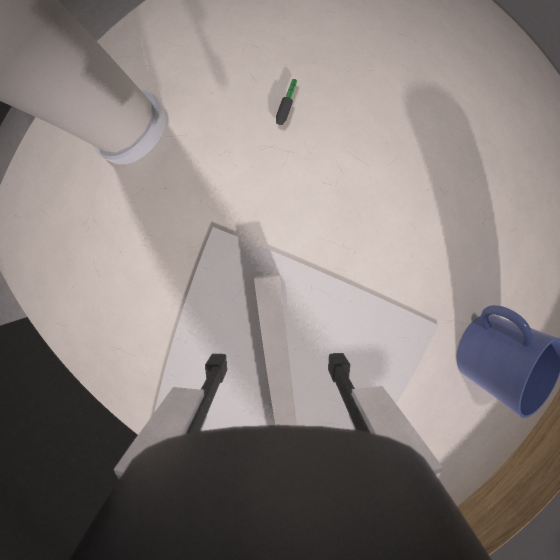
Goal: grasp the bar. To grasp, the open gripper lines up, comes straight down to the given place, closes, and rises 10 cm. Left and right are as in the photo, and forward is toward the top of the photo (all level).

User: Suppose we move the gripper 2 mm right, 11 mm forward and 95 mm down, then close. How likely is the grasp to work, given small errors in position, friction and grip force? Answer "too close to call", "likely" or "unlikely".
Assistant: likely

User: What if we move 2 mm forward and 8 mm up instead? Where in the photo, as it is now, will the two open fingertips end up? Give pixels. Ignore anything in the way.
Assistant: (224, 364) and (331, 364)

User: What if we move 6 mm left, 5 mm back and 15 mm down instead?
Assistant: (223, 359) and (315, 359)

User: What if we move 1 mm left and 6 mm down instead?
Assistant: (227, 357) and (325, 357)

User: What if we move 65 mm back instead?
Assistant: (234, 441) and (321, 441)

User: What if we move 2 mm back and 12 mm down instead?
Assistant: (230, 358) and (324, 357)

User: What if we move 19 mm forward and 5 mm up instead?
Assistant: (223, 335) and (331, 334)

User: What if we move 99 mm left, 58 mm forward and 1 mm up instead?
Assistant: (86, 268) and (160, 266)

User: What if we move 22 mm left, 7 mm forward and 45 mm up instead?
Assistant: (162, 386) and (298, 393)
